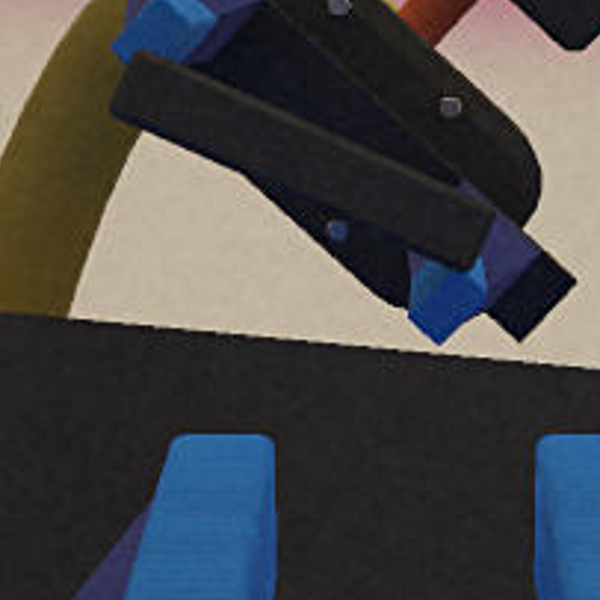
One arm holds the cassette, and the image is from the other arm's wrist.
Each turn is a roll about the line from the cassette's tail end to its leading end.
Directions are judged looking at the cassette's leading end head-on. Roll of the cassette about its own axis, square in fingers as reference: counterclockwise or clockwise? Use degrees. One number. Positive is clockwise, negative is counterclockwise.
-18

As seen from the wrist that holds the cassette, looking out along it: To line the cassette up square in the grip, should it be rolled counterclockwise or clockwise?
Counterclockwise

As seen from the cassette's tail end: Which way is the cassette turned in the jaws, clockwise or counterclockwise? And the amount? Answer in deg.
18° clockwise
